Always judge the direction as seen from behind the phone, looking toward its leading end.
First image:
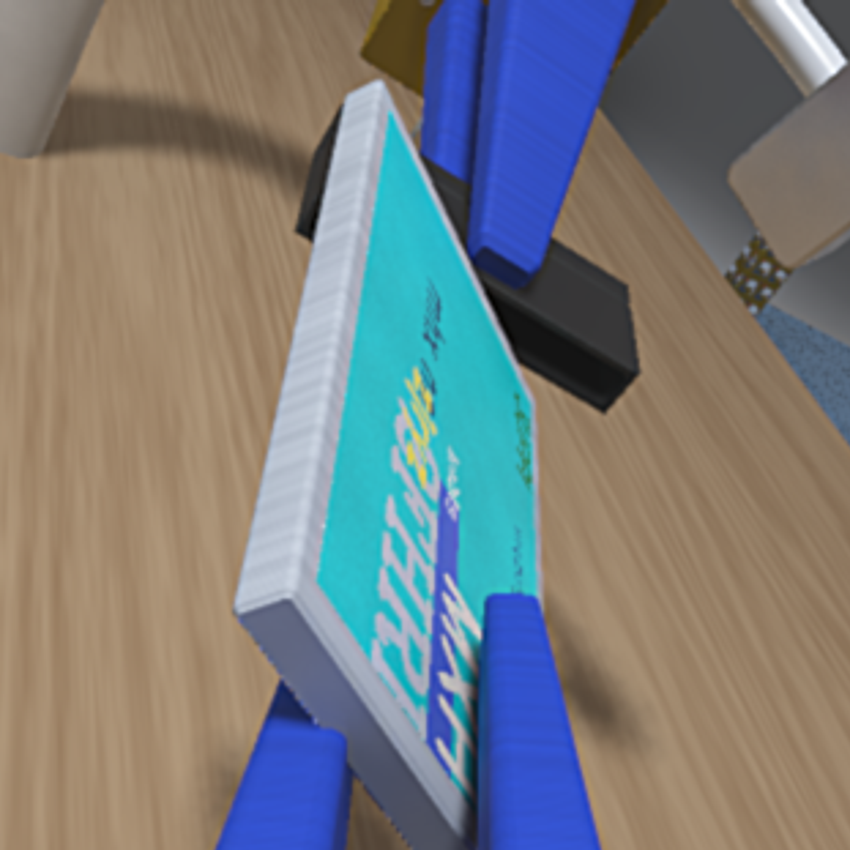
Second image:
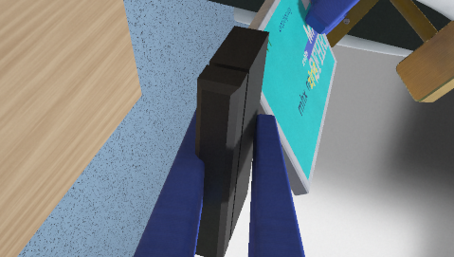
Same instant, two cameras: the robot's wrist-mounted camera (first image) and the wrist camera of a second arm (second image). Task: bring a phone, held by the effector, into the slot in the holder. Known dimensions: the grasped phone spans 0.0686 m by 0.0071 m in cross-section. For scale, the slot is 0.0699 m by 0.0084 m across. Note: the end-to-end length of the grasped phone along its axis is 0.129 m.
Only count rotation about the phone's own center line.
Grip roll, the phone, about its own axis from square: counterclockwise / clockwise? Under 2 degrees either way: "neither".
counterclockwise
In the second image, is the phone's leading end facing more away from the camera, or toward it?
toward
